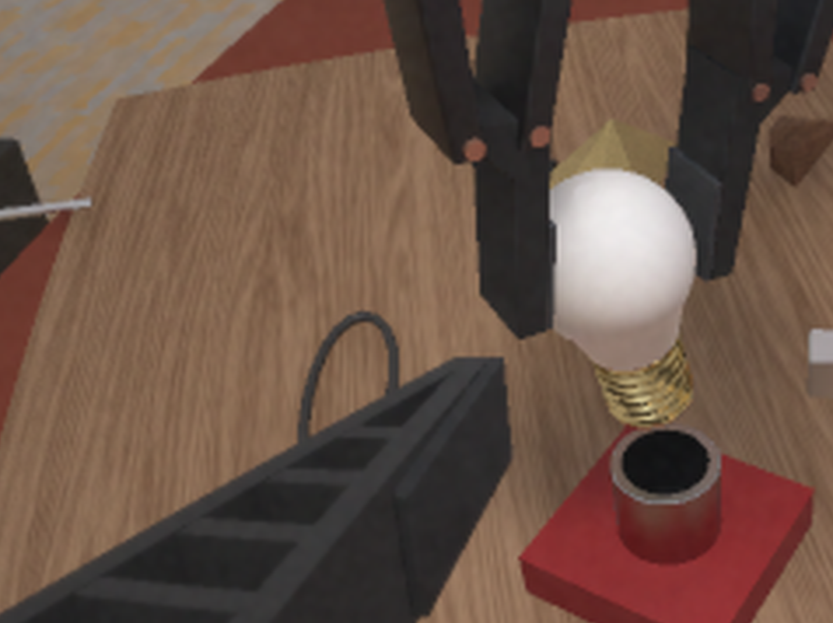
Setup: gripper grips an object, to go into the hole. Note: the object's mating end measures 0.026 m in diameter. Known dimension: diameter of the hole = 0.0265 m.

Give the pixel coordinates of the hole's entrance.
(665, 461)
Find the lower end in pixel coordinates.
(651, 395)
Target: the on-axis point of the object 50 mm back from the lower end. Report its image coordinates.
(611, 271)
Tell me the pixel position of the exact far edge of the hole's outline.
(663, 429)
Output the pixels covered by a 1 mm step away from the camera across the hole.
2.5
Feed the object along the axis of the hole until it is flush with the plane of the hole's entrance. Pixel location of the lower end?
(655, 448)
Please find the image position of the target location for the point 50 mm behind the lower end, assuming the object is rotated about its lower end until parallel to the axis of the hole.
(643, 255)
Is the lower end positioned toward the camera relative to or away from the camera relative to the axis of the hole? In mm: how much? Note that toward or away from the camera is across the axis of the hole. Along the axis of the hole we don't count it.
away, 5.3 mm
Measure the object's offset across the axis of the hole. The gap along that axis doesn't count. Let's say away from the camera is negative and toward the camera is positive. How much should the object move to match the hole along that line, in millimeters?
+5.3 mm
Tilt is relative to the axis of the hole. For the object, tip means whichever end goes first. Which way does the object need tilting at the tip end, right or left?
Left
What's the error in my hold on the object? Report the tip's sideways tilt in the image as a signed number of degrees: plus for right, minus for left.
9.6°
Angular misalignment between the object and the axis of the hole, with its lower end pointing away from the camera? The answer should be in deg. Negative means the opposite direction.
5.2
